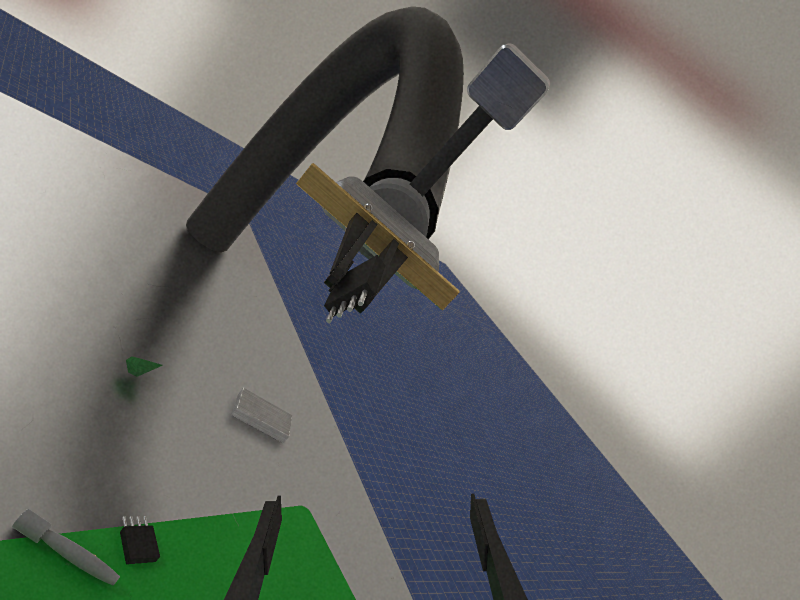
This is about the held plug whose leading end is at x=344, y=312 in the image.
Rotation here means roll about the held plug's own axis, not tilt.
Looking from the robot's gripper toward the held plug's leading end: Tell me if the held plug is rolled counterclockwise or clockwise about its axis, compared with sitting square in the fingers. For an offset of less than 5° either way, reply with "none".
Counterclockwise

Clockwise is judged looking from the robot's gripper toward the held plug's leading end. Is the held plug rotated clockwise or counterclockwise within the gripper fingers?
Counterclockwise

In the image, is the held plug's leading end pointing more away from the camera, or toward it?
Toward
